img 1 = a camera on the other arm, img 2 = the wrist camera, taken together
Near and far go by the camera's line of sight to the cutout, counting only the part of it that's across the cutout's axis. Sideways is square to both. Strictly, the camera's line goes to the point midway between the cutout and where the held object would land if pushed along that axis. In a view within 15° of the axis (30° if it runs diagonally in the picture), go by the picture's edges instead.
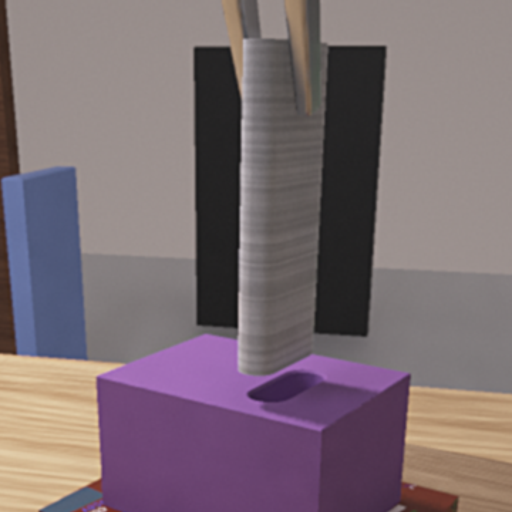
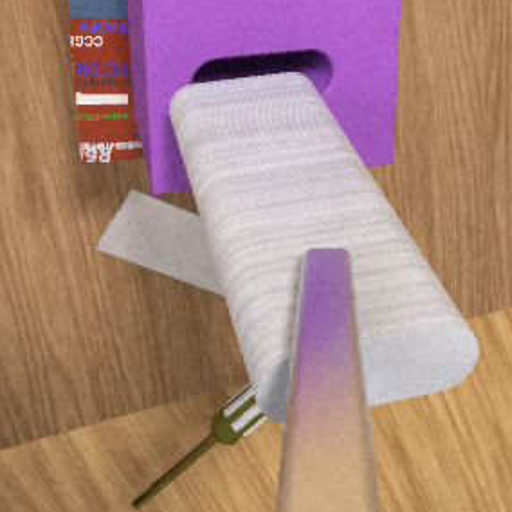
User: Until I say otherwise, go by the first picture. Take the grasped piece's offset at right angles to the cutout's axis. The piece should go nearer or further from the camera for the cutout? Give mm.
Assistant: Further, 6 mm.
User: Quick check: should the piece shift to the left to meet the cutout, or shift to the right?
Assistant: It should shift to the right.
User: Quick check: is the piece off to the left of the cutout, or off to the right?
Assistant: It's off to the left.
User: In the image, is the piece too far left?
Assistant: Yes
